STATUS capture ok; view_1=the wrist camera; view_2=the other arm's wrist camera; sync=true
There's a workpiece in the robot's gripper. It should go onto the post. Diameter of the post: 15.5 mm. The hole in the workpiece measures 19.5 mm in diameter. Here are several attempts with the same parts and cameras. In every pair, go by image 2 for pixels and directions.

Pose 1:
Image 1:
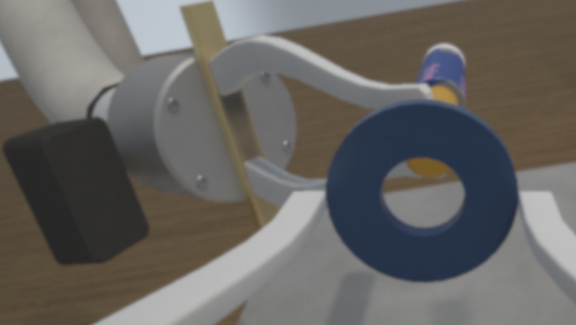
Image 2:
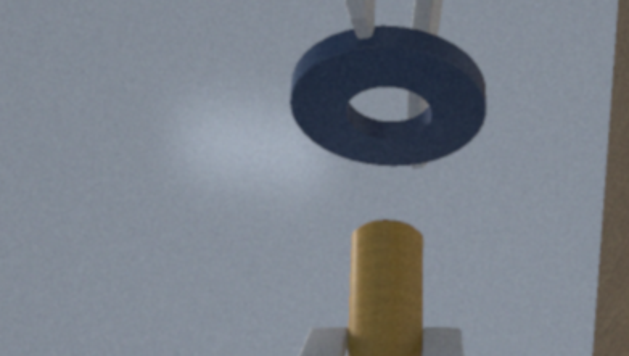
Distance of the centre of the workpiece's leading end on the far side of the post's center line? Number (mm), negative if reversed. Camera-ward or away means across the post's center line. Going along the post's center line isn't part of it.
-0.1
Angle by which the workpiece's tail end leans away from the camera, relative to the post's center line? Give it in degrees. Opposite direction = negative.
0

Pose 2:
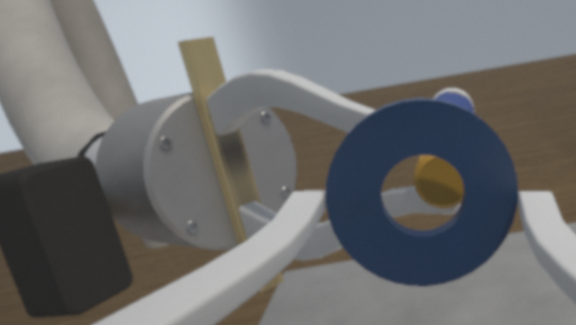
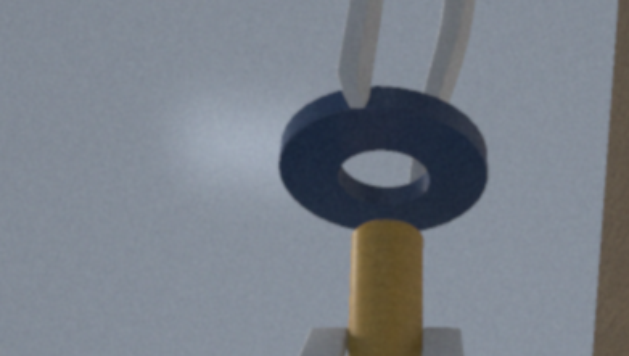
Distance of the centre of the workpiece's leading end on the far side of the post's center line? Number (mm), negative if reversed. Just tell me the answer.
-4.6
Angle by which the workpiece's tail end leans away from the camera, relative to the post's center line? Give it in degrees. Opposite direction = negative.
+6

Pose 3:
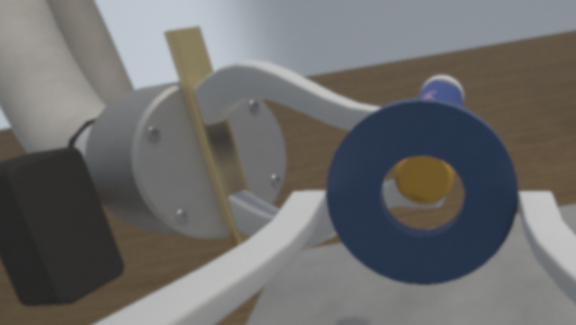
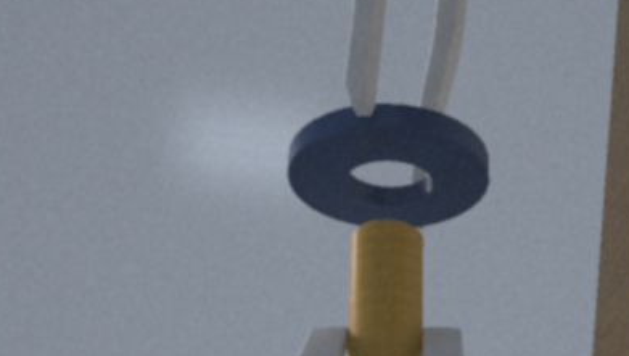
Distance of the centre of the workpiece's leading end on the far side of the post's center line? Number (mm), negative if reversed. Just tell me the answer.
+0.7
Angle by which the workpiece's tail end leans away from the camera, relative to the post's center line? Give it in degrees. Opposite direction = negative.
0

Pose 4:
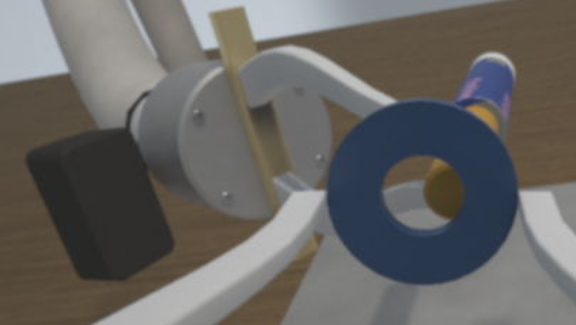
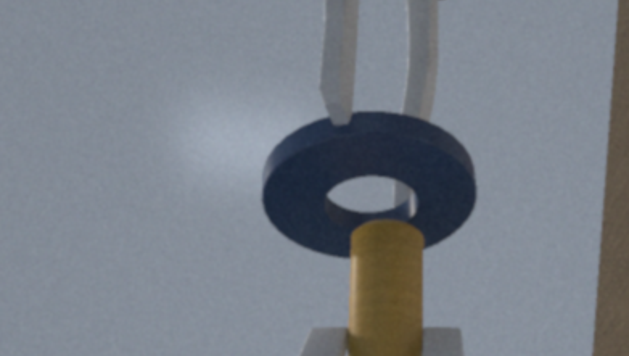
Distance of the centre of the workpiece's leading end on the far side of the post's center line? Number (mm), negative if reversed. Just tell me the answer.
-6.0
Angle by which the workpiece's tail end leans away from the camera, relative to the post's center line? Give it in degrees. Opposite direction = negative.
+7

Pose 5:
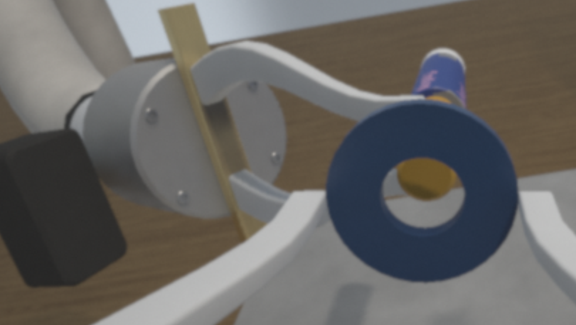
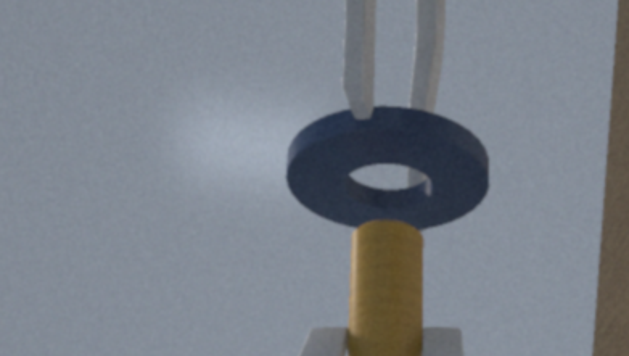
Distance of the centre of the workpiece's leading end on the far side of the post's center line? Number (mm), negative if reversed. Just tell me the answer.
0.0
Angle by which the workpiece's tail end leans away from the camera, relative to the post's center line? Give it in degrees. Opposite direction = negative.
0

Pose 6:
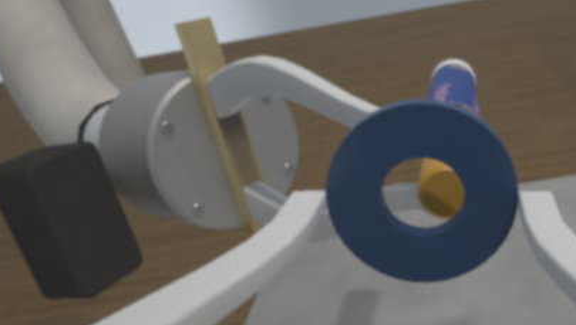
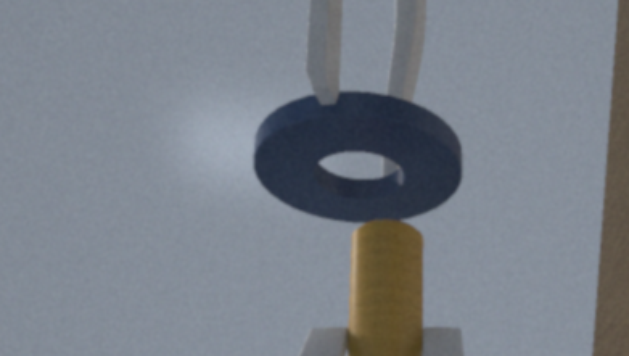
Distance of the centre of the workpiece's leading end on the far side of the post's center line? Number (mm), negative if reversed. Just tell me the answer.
-3.5
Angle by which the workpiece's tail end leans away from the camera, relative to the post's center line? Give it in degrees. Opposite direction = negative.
0
